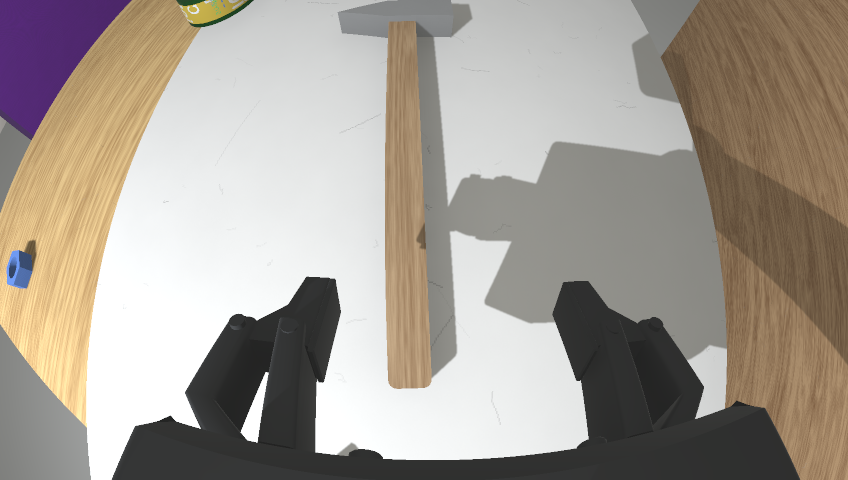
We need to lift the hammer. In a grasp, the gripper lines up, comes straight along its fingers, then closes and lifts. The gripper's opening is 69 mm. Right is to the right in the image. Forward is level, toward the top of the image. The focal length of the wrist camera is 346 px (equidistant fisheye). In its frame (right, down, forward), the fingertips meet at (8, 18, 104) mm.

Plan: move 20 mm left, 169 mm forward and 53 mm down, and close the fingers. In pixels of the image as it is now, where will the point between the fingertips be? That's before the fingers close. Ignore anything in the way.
(405, 47)

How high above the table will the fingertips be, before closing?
18 mm

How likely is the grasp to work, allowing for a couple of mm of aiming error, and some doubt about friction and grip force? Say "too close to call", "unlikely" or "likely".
too close to call

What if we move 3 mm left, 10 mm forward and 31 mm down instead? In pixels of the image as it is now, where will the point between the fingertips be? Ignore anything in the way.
(434, 284)

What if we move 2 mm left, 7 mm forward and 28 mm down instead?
(438, 291)
